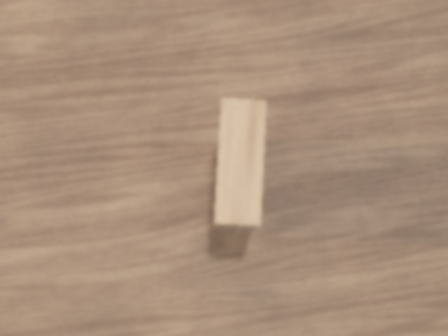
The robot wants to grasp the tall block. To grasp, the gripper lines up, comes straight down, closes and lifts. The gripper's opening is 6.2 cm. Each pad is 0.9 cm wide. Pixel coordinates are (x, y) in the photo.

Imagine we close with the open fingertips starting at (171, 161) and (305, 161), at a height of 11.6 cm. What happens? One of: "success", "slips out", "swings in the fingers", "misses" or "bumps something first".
success
